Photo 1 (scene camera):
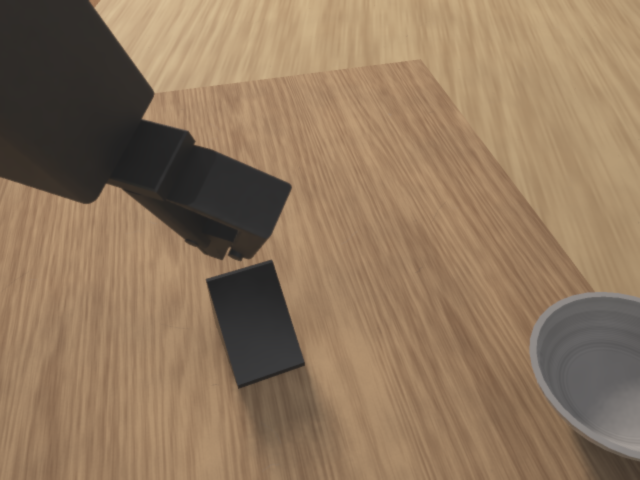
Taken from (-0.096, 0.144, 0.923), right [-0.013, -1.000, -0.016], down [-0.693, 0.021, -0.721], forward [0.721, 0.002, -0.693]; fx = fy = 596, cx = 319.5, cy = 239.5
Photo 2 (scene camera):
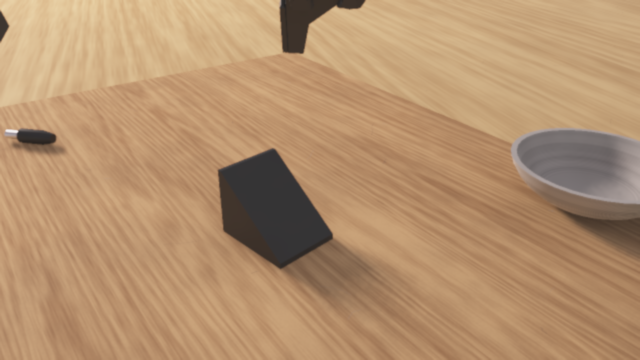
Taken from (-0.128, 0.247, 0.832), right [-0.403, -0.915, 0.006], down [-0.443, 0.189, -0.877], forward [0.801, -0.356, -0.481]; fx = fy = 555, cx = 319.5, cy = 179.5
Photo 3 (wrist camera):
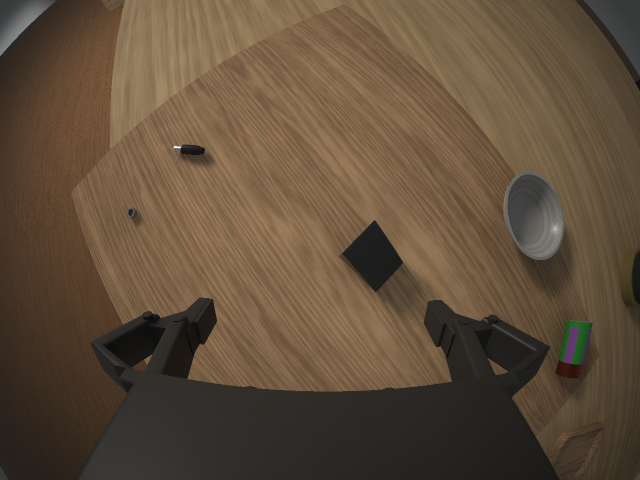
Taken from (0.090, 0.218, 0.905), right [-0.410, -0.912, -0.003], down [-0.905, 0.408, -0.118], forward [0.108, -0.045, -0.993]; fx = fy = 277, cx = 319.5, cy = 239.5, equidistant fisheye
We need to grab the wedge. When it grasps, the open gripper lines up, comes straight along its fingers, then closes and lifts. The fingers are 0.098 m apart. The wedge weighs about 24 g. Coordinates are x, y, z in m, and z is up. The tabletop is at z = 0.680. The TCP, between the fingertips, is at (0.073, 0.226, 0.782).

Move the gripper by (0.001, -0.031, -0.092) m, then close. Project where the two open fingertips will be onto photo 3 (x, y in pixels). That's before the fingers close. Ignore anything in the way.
(293, 278) and (416, 277)

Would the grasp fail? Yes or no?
Yes

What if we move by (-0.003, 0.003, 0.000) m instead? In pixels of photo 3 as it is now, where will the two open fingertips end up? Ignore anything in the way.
(213, 317) and (422, 320)

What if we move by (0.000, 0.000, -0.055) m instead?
(245, 299) and (395, 301)
